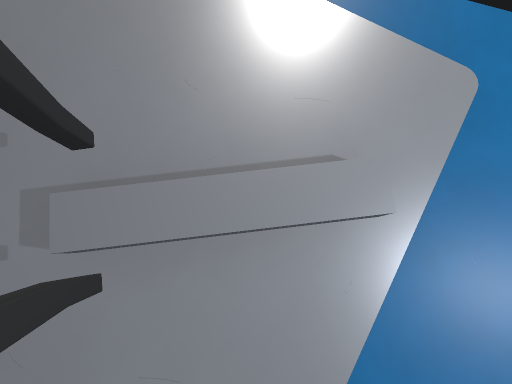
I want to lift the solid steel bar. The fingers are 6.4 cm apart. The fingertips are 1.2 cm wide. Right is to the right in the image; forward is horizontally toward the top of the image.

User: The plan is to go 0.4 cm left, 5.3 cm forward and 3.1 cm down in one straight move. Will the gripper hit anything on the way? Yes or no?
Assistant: No
